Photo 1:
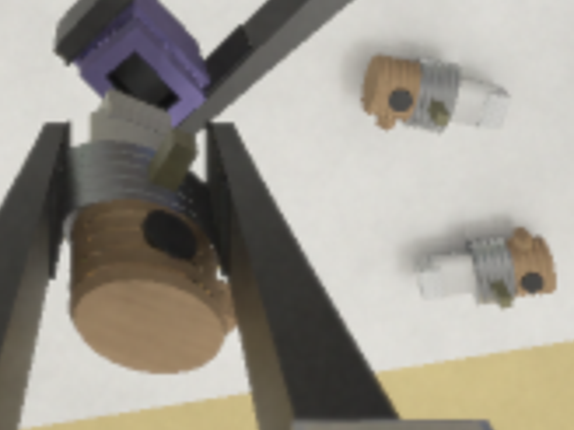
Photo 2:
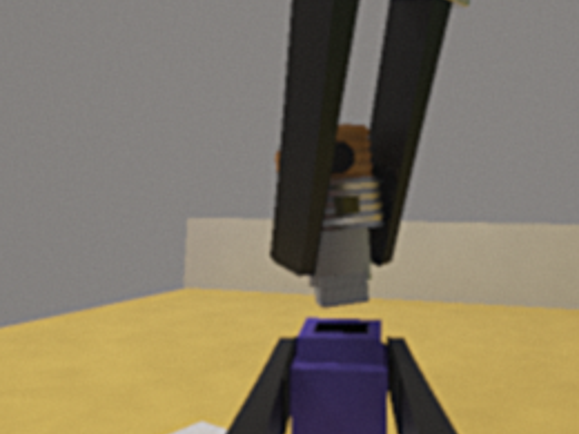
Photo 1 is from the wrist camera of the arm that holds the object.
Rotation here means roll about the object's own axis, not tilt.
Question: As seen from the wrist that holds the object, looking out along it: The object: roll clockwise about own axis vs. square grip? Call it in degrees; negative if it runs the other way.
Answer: 27
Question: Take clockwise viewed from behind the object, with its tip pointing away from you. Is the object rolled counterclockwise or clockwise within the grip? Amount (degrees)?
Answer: clockwise, 27°
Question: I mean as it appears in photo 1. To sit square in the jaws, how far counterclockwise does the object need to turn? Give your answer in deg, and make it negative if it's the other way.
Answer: 27
